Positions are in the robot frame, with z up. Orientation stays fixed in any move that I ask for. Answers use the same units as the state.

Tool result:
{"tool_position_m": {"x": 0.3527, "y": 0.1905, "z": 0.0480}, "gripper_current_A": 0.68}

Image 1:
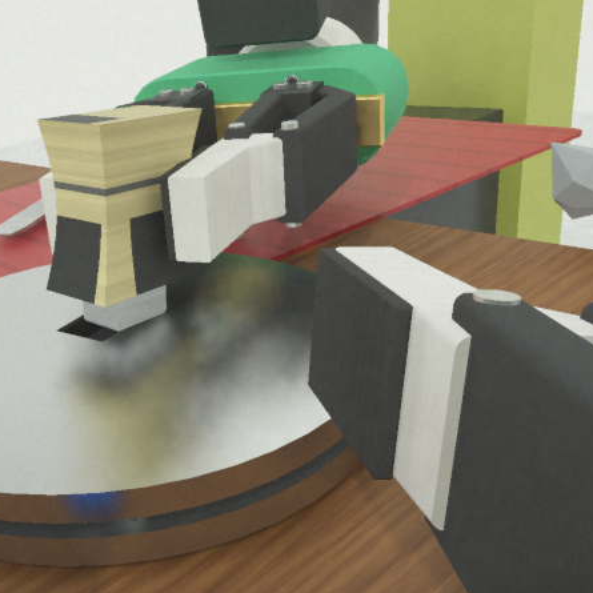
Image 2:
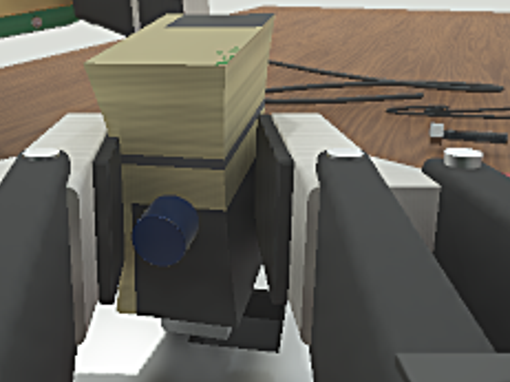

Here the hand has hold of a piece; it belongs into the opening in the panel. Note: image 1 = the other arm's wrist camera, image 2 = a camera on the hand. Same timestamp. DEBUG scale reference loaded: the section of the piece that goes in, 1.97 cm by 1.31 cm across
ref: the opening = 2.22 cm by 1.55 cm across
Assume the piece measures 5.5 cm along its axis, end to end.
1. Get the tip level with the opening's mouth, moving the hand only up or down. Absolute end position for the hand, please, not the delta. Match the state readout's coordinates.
{"x": 0.3527, "y": 0.1905, "z": 0.0463}
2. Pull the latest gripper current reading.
0.68 A
